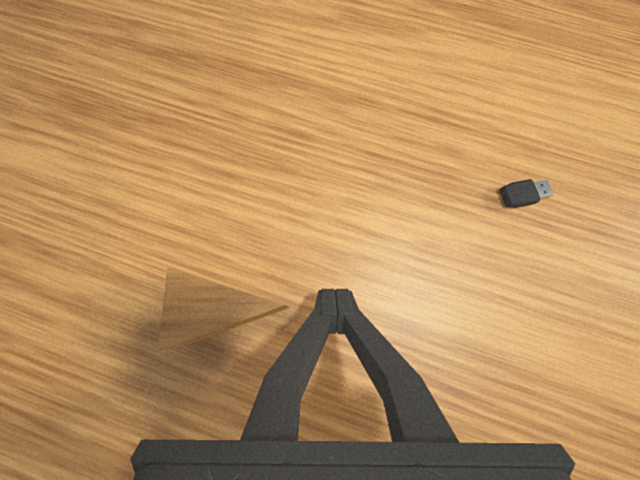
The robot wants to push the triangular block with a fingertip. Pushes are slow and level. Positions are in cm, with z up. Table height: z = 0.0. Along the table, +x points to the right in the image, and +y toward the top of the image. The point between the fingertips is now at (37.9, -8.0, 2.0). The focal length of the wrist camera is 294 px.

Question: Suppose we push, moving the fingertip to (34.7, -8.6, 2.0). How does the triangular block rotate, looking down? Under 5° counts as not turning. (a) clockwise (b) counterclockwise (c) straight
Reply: c

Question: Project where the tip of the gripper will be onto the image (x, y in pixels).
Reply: (278, 308)

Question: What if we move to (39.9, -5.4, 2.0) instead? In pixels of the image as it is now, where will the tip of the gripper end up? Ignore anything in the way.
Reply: (366, 254)
